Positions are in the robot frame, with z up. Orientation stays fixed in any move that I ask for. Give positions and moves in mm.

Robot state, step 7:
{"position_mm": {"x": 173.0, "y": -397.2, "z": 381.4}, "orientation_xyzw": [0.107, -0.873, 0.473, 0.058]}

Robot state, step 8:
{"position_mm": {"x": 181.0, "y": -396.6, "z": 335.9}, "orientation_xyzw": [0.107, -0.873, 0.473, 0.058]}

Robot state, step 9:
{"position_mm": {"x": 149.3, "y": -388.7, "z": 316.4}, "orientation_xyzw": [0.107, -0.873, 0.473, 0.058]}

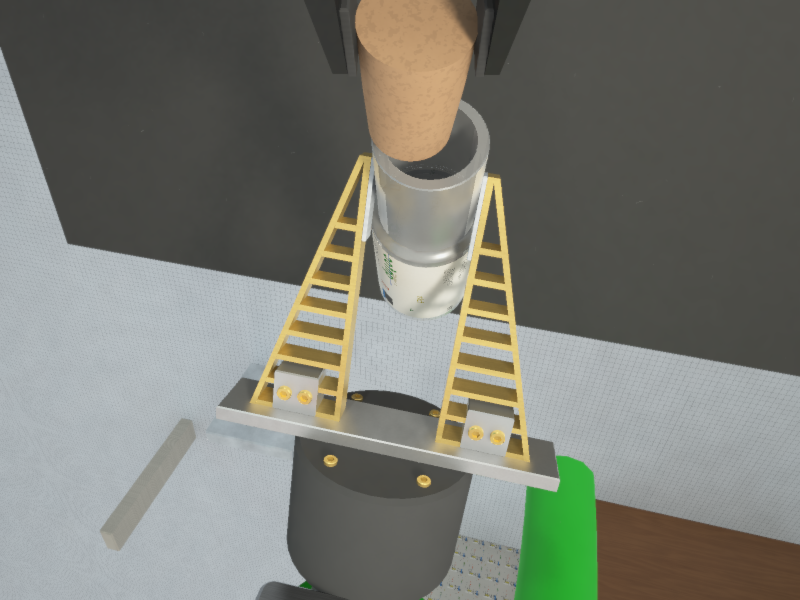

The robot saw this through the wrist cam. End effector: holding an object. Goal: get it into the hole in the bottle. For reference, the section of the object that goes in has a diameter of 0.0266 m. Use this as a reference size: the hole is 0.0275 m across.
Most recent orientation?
[0.107, -0.873, 0.473, 0.058]
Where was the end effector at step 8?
{"x": 181.0, "y": -396.6, "z": 335.9}
